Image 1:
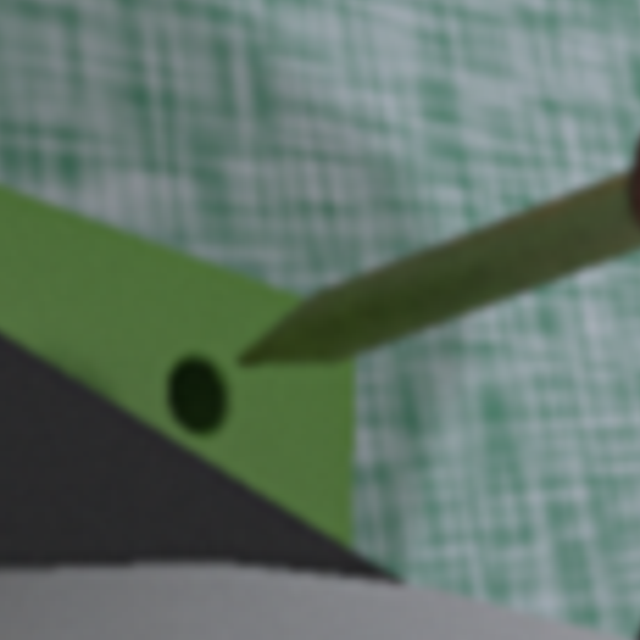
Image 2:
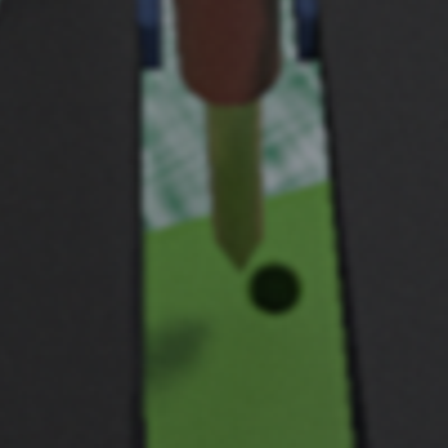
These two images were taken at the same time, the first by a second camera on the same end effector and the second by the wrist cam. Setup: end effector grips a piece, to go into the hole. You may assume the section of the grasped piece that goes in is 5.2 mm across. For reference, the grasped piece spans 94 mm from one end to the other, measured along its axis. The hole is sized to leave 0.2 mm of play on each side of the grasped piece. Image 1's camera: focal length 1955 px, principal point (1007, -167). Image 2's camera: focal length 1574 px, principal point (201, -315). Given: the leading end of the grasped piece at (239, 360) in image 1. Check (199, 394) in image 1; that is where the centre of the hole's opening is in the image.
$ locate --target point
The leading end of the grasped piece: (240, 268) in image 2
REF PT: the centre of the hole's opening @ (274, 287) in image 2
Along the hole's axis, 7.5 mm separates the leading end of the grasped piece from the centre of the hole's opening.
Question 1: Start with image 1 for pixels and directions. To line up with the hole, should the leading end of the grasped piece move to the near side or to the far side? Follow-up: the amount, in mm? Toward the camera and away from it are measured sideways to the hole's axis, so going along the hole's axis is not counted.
far side, 3.6 mm

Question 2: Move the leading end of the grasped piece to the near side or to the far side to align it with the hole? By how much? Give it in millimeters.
far side, 3.6 mm

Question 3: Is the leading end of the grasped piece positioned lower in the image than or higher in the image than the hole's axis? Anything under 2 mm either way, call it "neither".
neither
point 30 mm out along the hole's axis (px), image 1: (534, 267)
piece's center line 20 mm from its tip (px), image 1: (469, 272)
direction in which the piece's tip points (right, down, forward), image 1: [-0.88, 0.37, 0.29]
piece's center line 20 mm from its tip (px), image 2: (235, 164)
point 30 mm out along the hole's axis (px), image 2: (270, 133)
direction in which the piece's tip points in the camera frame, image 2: [0.04, 0.74, 0.67]
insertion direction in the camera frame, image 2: [0.04, 0.74, 0.67]
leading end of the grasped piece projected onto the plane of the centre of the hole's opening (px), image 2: (242, 303)
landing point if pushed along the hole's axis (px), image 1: (158, 391)
